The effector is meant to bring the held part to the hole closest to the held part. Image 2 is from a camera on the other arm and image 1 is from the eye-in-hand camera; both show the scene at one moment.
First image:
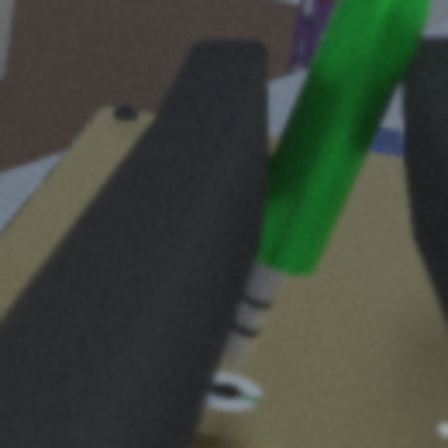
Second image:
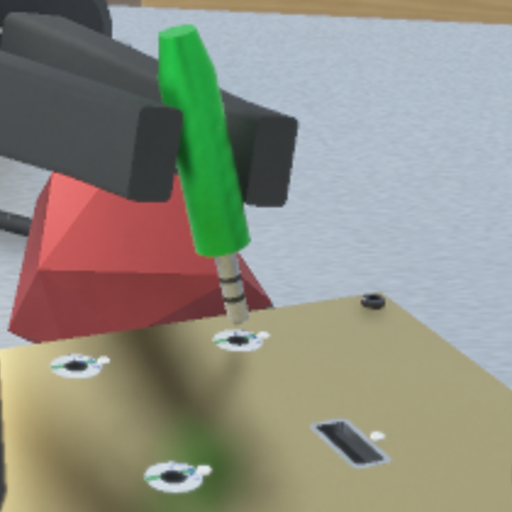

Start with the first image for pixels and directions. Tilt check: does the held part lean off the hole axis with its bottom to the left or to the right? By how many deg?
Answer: Left, 13 degrees
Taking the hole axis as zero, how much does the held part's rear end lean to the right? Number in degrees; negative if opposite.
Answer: 13
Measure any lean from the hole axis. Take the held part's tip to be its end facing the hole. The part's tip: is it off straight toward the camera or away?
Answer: Away, by 7°.
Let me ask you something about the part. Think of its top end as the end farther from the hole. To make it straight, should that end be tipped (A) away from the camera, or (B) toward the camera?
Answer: A
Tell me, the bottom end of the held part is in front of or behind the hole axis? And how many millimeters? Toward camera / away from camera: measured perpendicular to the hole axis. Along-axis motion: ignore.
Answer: 0 mm
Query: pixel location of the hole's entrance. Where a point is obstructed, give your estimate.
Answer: [224, 390]
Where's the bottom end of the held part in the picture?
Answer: [229, 360]
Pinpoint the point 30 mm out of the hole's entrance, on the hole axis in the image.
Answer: [266, 120]
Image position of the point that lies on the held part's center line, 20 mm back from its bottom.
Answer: [299, 200]
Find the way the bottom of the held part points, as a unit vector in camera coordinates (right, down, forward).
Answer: [-0.37, 0.90, 0.22]
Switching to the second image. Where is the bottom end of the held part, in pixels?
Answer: [239, 321]
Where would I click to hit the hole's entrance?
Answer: [238, 340]
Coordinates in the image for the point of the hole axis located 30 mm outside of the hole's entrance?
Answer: [251, 169]
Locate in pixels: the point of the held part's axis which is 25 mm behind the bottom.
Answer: [209, 182]
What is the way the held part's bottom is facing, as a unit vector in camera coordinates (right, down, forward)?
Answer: [0.19, 0.92, 0.34]
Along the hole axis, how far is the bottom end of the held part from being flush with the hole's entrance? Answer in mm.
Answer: 3 mm
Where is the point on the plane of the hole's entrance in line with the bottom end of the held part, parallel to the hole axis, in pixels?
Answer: [238, 340]
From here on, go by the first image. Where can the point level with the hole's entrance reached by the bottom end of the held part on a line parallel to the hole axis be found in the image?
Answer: [224, 391]
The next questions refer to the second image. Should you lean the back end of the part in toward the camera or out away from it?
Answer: away
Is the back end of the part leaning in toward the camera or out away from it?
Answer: toward
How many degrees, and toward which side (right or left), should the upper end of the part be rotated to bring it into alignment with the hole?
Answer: 15° to the right
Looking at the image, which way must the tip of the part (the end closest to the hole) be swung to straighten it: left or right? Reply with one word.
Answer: left
